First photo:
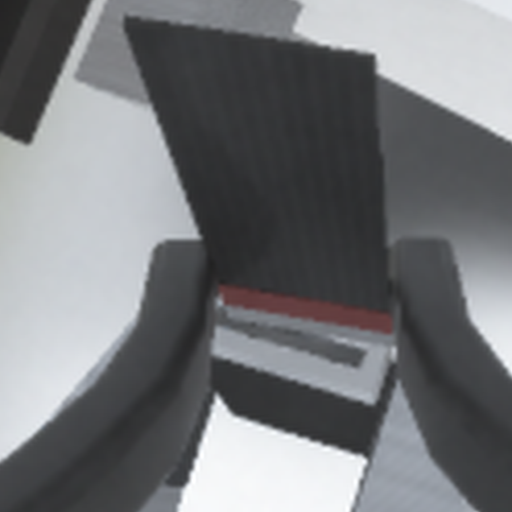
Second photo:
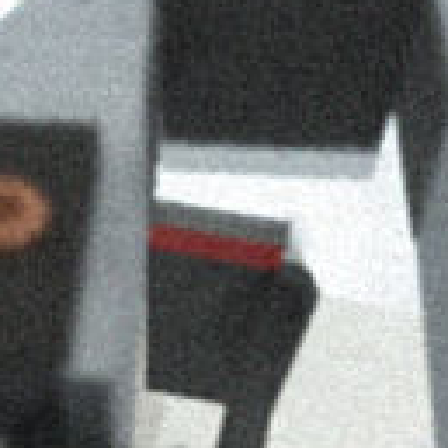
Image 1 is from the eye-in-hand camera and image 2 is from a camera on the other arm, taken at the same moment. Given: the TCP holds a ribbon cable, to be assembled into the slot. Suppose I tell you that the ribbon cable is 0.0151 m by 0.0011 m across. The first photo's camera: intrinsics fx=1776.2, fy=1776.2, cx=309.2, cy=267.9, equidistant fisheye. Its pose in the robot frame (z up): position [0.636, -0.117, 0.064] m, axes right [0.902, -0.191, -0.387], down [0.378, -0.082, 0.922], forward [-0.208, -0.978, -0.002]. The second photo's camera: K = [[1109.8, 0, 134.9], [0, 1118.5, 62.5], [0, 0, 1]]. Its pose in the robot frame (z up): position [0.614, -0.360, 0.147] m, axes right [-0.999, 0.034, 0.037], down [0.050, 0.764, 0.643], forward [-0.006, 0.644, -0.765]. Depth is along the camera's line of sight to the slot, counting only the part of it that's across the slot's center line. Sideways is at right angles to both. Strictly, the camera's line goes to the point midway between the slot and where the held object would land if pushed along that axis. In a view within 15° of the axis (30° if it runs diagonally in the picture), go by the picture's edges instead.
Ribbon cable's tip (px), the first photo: (311, 327)
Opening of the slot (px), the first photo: (283, 334)
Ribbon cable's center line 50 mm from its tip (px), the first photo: (262, 103)
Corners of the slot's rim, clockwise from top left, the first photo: (209, 300), (365, 348), (359, 368), (201, 319)
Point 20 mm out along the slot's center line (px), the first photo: (257, 273)
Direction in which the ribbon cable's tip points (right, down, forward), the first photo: [0.06, 0.31, 0.95]
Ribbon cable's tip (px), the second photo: (219, 212)
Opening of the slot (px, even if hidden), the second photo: (267, 150)
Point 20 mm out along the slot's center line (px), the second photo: (254, 246)
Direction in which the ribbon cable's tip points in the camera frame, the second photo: [0.00, -0.57, -0.82]
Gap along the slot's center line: 10.8 mm
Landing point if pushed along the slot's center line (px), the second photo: (223, 157)
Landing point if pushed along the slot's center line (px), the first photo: (322, 356)

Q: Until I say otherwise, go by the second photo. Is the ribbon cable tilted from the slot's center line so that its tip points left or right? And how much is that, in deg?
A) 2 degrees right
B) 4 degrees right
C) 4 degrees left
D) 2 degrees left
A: A

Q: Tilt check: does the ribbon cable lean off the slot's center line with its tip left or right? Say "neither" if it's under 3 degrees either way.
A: neither

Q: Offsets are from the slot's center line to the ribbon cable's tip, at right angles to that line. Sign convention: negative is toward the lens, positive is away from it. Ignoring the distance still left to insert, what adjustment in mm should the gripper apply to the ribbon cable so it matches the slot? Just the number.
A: 1.4

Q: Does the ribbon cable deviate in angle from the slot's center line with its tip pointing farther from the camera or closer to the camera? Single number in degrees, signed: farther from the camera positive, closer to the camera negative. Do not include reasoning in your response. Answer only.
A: -1

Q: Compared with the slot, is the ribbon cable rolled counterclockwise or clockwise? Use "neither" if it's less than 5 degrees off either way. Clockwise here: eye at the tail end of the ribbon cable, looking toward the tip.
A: Counterclockwise

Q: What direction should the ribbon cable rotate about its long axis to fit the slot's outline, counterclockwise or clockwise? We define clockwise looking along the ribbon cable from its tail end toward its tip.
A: Clockwise

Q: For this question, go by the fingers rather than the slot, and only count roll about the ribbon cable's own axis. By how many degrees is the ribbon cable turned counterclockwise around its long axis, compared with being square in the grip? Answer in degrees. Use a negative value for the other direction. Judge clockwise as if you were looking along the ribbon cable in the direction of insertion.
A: -12

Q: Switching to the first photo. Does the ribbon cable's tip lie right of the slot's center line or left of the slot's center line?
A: Right
